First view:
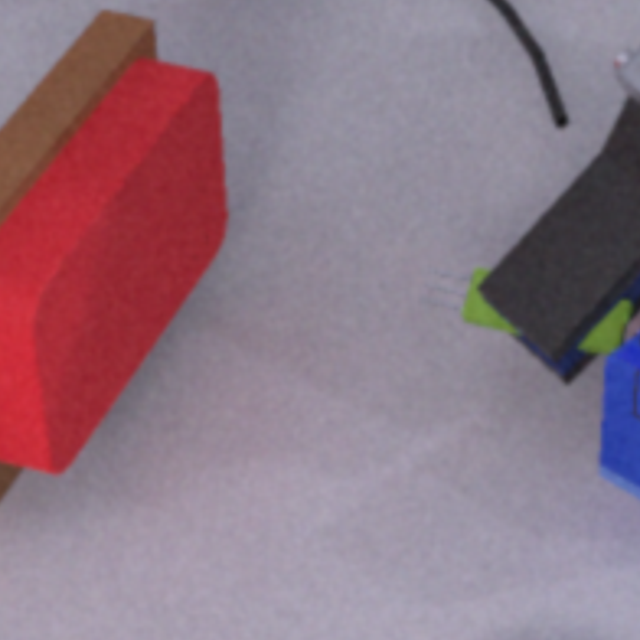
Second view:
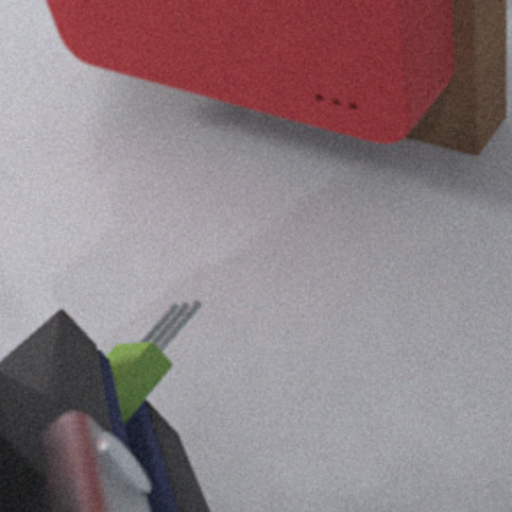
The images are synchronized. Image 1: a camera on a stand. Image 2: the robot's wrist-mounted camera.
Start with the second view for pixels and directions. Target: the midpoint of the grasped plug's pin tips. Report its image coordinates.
(187, 304)

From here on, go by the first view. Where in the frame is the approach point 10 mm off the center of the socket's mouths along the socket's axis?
(259, 259)

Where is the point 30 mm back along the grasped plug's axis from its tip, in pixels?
(600, 324)

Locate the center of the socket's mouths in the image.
(202, 246)

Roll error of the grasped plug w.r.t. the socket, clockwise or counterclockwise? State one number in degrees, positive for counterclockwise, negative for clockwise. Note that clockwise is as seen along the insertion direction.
35

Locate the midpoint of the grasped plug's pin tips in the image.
(424, 284)

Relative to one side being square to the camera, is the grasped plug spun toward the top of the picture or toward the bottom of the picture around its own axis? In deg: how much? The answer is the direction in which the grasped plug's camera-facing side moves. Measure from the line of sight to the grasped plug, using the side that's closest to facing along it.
Unclear from this view: probably between 36° up and 7° down. I'd look again from closer, or from another side.

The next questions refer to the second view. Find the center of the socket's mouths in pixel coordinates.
(336, 102)

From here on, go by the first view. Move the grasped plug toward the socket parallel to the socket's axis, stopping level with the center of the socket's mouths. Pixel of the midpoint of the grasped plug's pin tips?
(210, 235)

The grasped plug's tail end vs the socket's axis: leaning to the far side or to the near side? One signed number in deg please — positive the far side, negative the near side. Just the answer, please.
0

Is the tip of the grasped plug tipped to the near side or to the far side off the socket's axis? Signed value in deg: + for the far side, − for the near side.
0

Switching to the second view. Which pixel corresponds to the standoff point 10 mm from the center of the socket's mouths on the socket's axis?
(295, 148)

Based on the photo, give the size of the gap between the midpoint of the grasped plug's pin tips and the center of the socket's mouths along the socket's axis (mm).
37.7 mm

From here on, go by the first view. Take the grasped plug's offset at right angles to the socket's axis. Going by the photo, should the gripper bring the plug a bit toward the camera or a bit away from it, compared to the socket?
A bit toward the camera, 2.3 mm.

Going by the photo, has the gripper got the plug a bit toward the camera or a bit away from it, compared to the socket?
A bit away from the camera, 2.3 mm.

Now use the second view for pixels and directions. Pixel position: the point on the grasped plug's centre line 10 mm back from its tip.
(132, 367)

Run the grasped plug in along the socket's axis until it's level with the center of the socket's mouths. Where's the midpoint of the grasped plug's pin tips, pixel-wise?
(356, 107)

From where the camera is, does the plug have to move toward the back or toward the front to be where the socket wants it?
back

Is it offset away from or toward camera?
Toward
